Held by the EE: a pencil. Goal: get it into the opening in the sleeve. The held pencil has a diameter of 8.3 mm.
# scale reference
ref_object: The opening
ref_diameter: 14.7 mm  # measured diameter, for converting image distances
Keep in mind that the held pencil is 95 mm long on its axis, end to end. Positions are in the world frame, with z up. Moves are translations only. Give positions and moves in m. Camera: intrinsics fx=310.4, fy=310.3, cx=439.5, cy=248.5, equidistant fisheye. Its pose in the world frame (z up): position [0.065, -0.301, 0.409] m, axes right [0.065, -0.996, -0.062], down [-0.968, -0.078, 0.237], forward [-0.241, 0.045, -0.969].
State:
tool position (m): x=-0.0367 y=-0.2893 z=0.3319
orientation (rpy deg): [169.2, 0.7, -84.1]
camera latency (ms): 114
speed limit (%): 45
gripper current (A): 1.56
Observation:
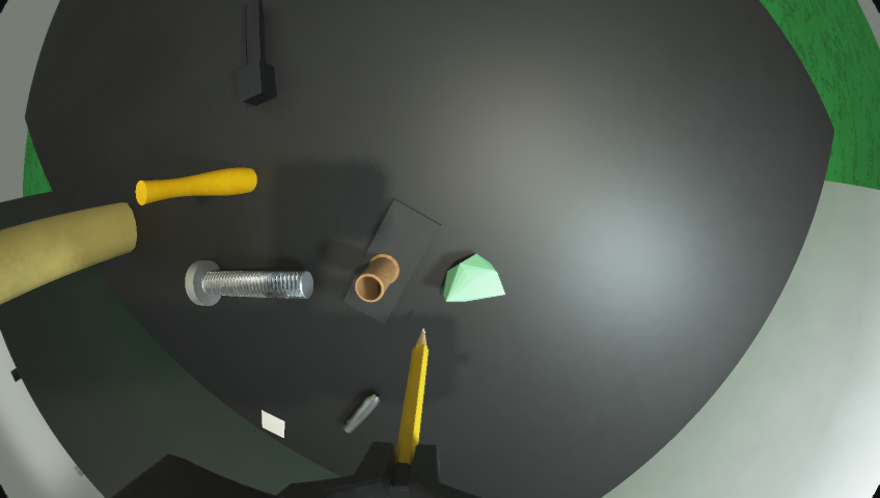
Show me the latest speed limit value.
45%
